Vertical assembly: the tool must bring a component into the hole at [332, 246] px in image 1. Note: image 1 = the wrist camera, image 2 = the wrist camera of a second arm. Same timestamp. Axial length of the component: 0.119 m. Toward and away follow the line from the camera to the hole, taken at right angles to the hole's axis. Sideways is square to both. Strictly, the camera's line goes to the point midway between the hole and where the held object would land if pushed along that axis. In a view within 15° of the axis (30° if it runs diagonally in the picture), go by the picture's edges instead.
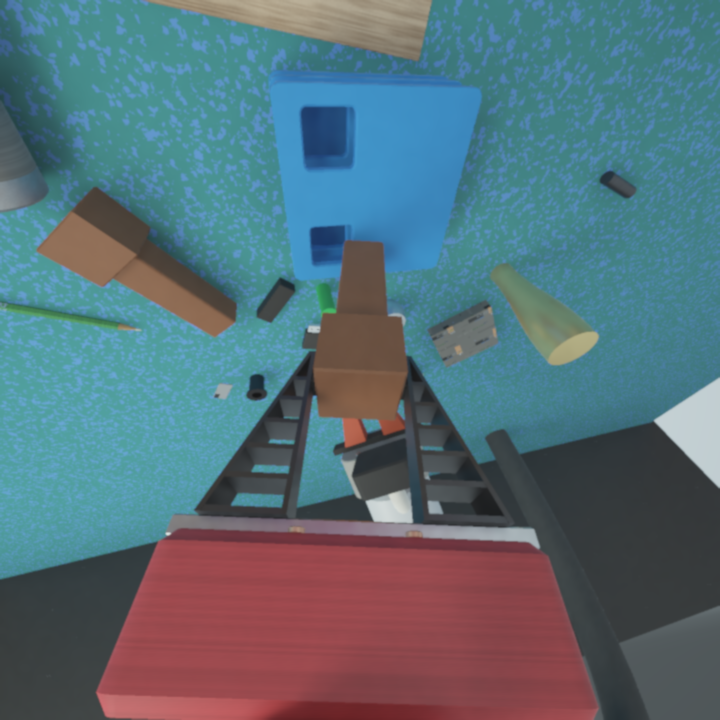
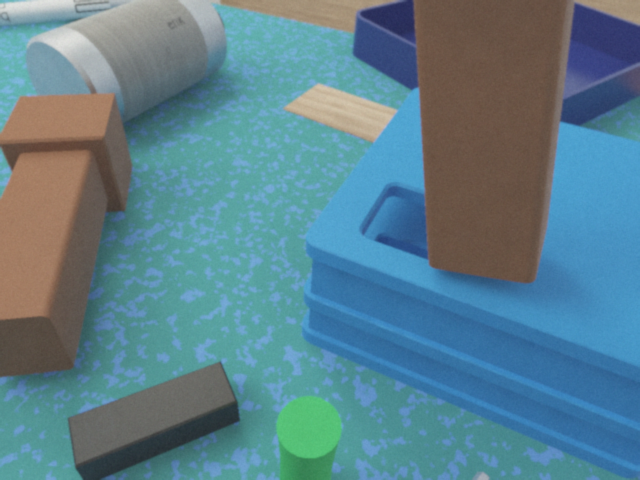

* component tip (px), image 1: [363, 258]
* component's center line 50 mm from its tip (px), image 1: [361, 302]
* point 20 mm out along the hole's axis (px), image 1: [337, 262]
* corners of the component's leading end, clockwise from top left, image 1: [344, 239], [384, 242], [380, 276], [343, 274]
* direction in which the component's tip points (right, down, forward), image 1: [0.03, -0.73, 0.68]
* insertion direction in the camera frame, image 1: [-0.22, -0.73, 0.65]
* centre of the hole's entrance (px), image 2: [420, 220]
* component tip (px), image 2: [488, 243]
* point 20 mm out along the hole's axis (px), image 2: [433, 167]
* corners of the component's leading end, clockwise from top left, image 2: [451, 210], [548, 221], [534, 285], [426, 267]
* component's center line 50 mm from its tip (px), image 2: [495, 66]
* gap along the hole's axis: 6.2 mm
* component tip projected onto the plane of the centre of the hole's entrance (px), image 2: [482, 259]
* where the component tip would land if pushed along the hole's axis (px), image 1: [361, 254]
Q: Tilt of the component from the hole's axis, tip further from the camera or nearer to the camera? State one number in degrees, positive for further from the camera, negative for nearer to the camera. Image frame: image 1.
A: 5.4
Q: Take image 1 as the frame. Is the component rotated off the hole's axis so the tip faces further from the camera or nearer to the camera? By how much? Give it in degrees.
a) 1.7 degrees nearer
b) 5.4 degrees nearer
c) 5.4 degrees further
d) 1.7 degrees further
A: c
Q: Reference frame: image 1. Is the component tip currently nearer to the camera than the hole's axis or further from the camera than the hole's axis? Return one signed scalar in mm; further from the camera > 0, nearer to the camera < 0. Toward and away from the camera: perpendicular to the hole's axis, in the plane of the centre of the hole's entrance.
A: 14.4
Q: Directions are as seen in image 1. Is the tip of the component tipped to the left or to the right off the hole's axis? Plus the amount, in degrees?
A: right, 13.3 degrees
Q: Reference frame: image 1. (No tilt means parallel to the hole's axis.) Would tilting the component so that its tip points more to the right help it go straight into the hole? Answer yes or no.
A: no
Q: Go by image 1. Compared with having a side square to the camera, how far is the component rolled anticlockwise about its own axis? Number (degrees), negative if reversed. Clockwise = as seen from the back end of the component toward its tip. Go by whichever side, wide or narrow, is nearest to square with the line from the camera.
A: -1.4
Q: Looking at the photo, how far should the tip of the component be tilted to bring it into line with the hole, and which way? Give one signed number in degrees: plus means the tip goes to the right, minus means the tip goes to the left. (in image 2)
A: -14.3°
